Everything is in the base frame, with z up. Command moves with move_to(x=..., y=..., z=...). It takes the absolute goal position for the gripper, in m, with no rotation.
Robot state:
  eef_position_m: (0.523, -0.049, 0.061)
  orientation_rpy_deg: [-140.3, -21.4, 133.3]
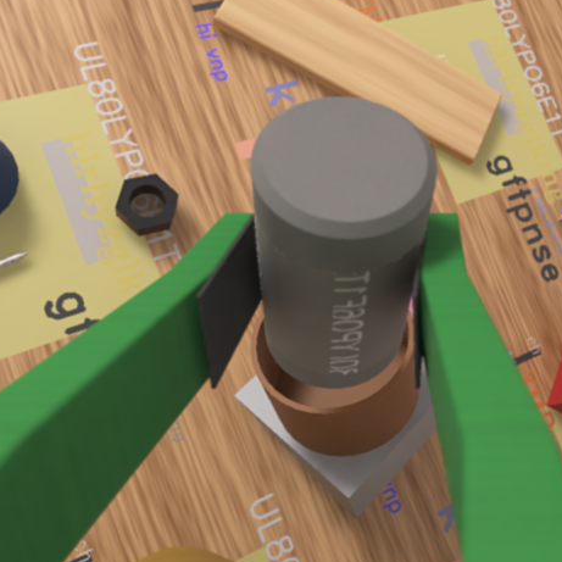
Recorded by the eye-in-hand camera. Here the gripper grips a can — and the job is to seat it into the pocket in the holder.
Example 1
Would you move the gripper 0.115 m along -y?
move_to(x=0.523, y=-0.164, z=0.061)

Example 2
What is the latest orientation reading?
[-140.3, -21.4, 133.3]
